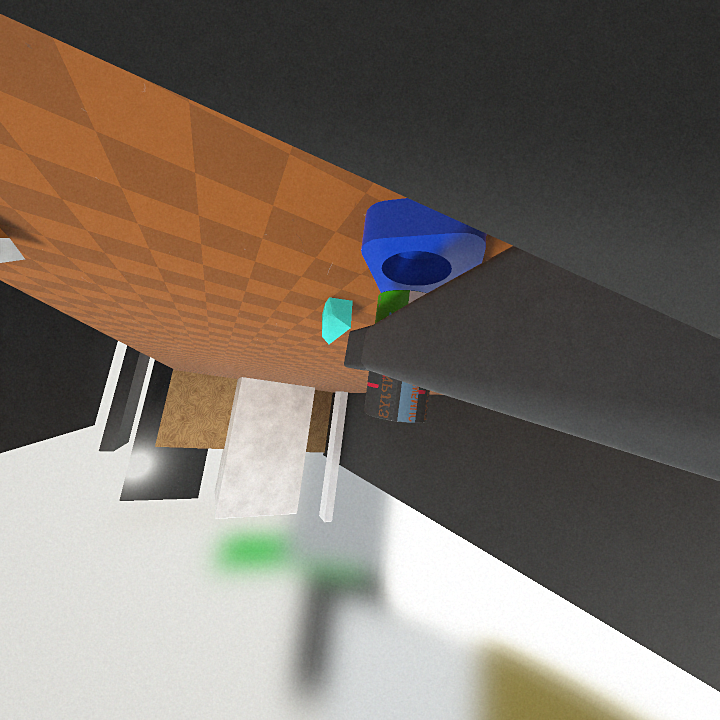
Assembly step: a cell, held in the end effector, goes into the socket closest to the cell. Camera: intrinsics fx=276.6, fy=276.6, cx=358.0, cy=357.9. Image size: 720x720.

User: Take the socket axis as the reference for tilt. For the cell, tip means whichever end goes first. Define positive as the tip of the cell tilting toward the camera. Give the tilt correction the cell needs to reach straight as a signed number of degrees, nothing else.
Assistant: -8
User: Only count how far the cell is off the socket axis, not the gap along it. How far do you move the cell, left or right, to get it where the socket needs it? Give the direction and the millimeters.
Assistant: 1.8 mm right
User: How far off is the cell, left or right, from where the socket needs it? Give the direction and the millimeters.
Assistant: 1.8 mm left
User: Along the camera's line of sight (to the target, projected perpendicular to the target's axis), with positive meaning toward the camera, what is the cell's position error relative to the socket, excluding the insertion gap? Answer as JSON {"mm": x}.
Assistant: {"mm": -3.7}
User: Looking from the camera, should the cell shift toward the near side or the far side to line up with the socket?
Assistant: Near side
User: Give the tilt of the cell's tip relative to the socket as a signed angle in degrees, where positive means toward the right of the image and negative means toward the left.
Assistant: +2°
